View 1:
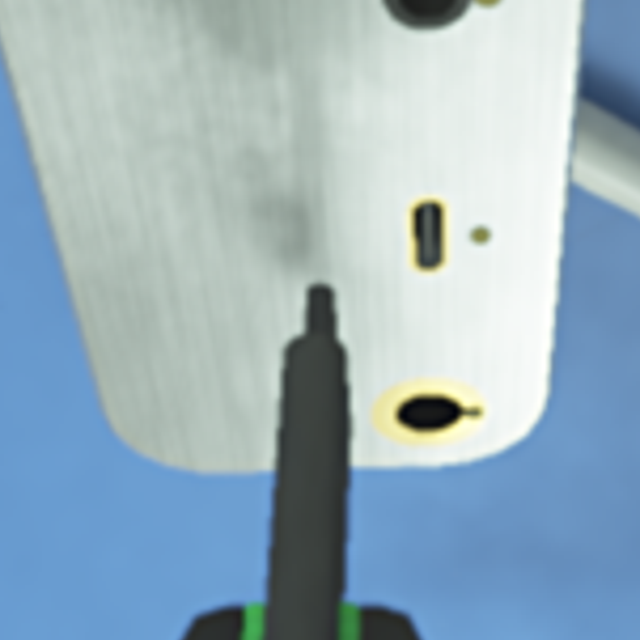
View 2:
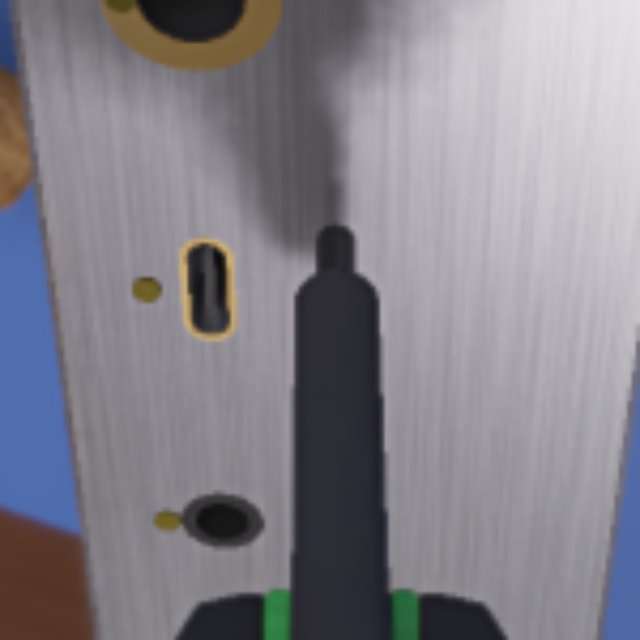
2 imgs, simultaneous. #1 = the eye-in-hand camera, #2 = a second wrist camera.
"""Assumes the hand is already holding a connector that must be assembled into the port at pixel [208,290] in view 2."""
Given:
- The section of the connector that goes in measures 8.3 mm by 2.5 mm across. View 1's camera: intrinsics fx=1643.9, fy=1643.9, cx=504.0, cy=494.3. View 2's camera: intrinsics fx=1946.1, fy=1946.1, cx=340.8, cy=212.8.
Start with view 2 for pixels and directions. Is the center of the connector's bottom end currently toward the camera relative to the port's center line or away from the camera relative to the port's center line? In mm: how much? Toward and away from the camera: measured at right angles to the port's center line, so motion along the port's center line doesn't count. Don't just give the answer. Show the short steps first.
View 2: leading end at (336, 271), port at (208, 290)
View 1: leading end at (322, 313), port at (428, 235)
Let g be the gap along the axis, d the offset away from view 2's camera, and s the offset to the right in view 2
s ≈ 8.2 mm
In view 2 it looks -2.4 mm out along the axis: 0.69 g + 0.72 d - 0.03 s = -2.4
In view 1 it looks 5.7 mm out along the axis: 0.74 g - 0.67 d - 0.1 s = 5.7
Solving: g = 3.3 mm, d = -6.1 mm
=> toward, 6.1 mm
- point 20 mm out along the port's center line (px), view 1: (443, 438)
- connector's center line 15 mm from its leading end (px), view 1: (314, 466)
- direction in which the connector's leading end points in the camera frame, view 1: [-0.02, -0.84, 0.54]
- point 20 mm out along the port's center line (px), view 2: (174, 518)
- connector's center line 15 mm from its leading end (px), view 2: (338, 442)
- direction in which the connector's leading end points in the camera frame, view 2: [-0.01, -0.64, 0.77]
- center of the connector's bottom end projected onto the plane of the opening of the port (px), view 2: (338, 237)
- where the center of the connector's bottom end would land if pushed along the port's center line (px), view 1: (322, 282)
